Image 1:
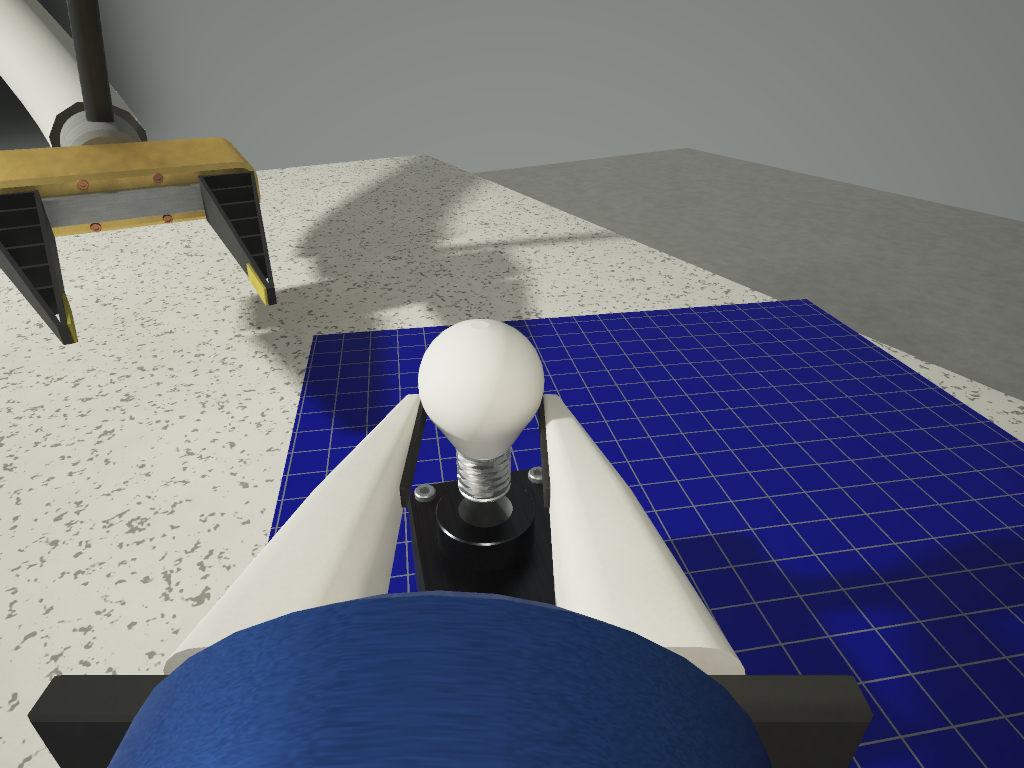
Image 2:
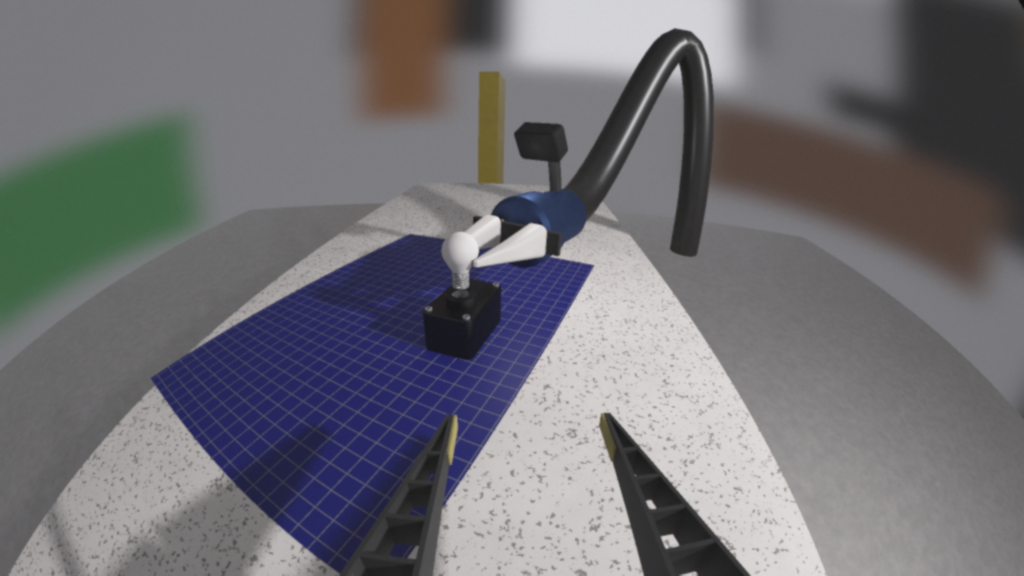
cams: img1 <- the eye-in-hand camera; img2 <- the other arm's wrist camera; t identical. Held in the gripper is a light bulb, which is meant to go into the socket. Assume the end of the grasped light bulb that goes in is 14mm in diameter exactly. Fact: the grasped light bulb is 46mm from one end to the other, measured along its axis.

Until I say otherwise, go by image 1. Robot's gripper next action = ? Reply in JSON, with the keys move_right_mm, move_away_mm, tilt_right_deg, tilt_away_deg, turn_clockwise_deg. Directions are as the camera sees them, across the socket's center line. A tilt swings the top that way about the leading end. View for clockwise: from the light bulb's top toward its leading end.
{"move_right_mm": 0.1, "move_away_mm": 0.0, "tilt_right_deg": 0, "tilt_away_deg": 0, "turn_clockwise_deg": 0}
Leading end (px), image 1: [484, 486]
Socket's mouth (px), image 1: [485, 508]
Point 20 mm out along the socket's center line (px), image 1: [483, 447]
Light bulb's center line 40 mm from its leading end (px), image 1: [480, 349]
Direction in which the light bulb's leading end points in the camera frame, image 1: [0.00, 0.86, 0.50]
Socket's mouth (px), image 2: [461, 294]
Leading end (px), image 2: [461, 286]
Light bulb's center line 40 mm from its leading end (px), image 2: [459, 240]
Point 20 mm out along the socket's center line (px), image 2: [460, 272]
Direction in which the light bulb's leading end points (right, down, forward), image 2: [-0.02, 0.89, 0.46]
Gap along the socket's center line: 8 mm
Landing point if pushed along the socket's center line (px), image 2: [461, 294]
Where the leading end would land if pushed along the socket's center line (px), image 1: [485, 508]
